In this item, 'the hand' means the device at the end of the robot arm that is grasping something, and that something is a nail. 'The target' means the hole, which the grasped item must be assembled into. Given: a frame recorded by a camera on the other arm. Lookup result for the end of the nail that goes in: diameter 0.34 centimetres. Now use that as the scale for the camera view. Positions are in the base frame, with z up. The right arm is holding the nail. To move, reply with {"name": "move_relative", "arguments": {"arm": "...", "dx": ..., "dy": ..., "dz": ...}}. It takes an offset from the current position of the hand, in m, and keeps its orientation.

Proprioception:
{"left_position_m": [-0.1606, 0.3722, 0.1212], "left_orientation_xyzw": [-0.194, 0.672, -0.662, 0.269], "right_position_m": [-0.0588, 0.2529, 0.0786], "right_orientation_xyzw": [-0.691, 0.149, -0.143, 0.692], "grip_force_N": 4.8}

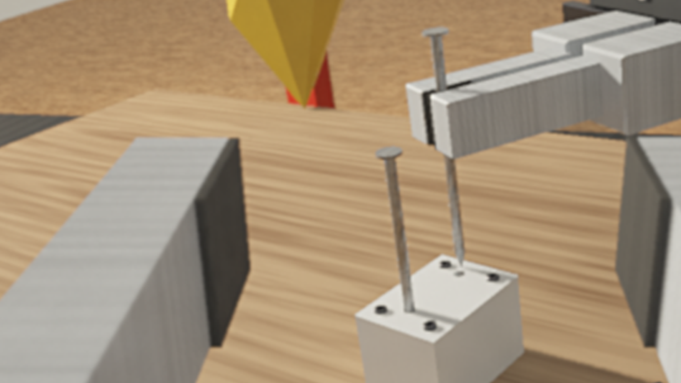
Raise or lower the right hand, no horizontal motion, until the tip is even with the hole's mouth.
{"name": "move_relative", "arguments": {"arm": "right", "dx": 0.0000, "dy": 0.0000, "dz": -0.0002}}
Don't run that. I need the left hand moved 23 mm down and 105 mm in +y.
{"name": "move_relative", "arguments": {"arm": "left", "dx": 0.0000, "dy": 0.1050, "dz": -0.0230}}
